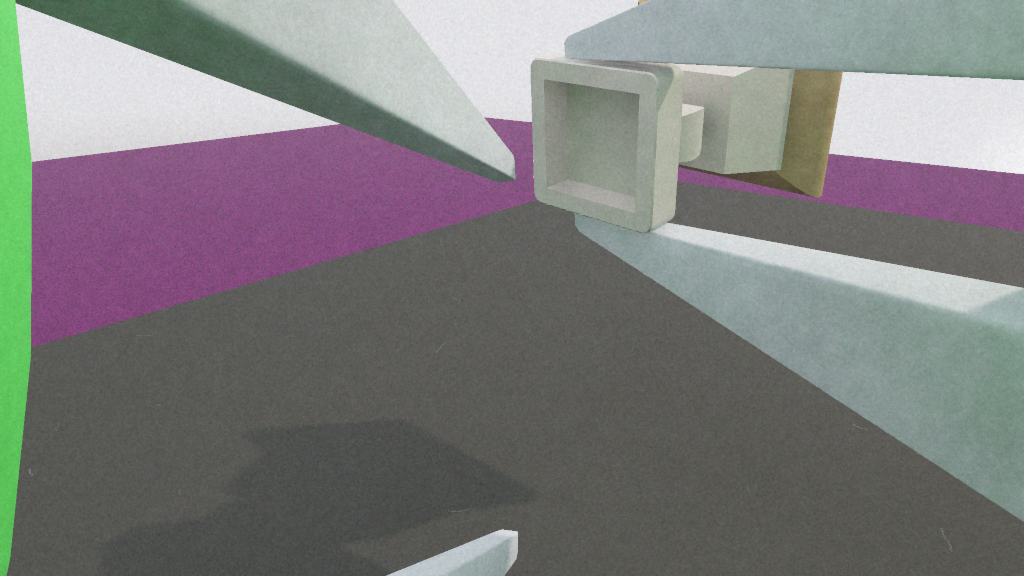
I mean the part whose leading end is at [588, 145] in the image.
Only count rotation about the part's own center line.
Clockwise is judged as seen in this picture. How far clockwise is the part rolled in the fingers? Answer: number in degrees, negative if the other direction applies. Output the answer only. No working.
4
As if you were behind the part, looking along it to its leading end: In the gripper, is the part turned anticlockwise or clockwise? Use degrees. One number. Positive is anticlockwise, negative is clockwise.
4
